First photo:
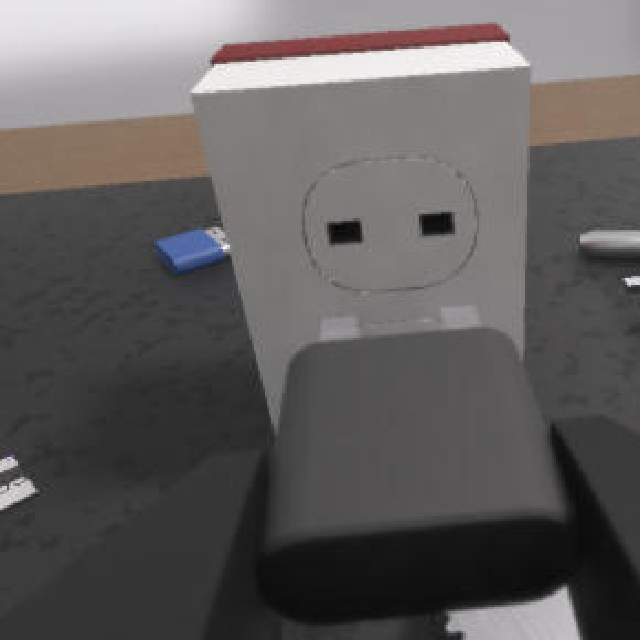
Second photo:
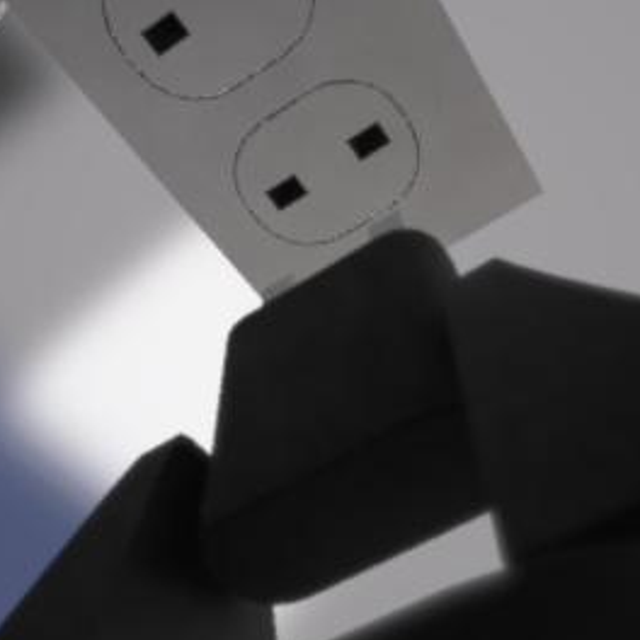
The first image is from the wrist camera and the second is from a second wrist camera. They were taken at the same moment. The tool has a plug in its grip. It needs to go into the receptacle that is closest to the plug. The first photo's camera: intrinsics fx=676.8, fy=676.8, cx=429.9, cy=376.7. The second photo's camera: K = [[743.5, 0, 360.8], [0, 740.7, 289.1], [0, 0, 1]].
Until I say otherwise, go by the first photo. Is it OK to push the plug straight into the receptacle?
Yes. It's lined up and straight, so slide it straight in.
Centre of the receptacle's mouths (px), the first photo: (390, 228)
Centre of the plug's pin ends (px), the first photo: (399, 320)
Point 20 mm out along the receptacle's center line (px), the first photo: (394, 265)
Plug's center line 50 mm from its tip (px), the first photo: (417, 518)
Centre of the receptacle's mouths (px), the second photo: (327, 167)
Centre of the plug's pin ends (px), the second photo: (335, 257)
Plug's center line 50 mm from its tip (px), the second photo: (354, 460)
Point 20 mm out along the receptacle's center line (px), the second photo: (331, 205)
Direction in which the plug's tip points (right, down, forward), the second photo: [-0.08, -0.52, 0.85]
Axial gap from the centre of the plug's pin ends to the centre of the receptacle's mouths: 42 mm
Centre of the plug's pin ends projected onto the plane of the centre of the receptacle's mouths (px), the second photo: (326, 165)
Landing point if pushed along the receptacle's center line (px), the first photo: (391, 230)
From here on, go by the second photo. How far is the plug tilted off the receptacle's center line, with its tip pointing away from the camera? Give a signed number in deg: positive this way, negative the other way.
0
